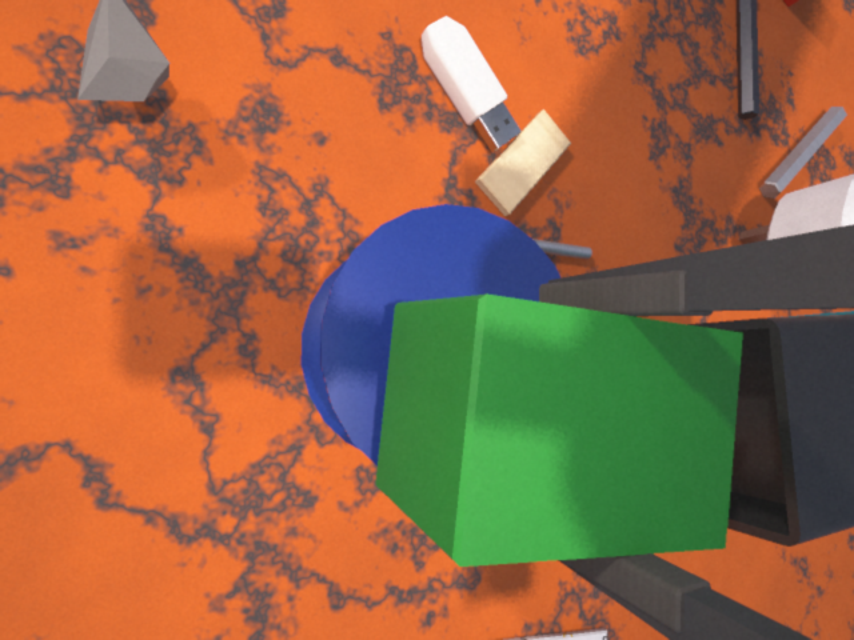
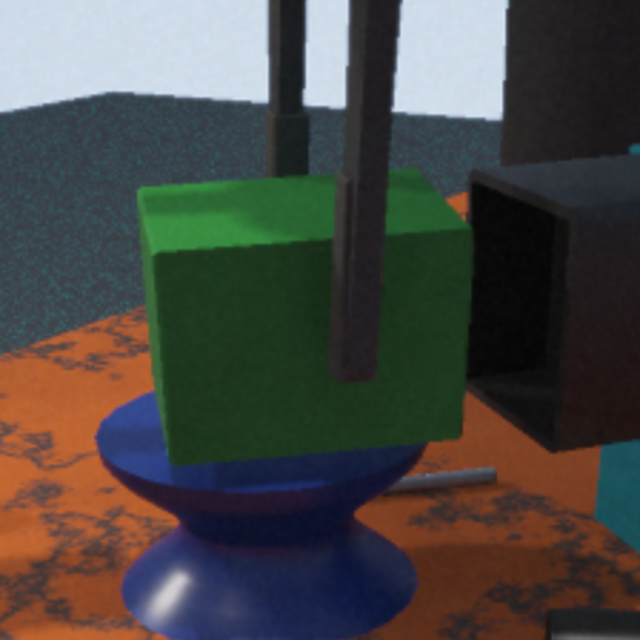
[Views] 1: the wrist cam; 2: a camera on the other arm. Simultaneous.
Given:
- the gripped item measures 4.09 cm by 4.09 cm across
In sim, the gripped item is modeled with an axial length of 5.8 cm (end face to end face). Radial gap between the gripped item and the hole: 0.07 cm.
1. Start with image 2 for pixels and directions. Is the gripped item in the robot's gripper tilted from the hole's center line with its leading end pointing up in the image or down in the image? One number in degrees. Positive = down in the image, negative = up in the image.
2
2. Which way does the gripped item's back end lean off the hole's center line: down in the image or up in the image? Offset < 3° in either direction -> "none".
none
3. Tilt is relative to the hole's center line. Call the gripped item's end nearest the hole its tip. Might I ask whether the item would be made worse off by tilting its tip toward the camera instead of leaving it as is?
Yes
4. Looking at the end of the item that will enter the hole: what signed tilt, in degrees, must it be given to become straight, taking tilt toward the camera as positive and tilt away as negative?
-8°
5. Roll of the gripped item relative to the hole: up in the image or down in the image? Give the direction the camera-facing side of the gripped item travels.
down
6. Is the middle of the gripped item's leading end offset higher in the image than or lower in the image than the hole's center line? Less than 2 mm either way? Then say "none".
higher
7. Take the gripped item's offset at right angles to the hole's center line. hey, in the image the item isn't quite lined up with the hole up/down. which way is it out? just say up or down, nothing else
up
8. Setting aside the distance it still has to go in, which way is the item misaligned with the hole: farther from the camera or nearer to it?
Farther
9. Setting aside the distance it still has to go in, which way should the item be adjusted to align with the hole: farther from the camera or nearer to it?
Nearer
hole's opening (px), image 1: (691, 421)
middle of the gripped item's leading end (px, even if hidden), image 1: (654, 421)
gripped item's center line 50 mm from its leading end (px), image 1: (456, 410)
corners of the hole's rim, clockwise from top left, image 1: (620, 338), (768, 328), (789, 536), (633, 491)
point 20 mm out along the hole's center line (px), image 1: (628, 430)
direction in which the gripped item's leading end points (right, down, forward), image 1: [0.92, 0.11, 0.38]
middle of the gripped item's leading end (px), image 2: (441, 300)
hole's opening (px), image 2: (511, 308)
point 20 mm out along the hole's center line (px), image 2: (420, 320)
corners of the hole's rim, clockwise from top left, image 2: (472, 180), (570, 220), (553, 443), (464, 379)
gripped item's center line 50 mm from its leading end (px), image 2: (192, 321)
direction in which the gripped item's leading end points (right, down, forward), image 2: [0.99, -0.11, 0.11]
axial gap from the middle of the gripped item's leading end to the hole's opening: 14.7 mm
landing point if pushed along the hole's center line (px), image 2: (508, 292)
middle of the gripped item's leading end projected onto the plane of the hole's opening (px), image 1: (700, 414)
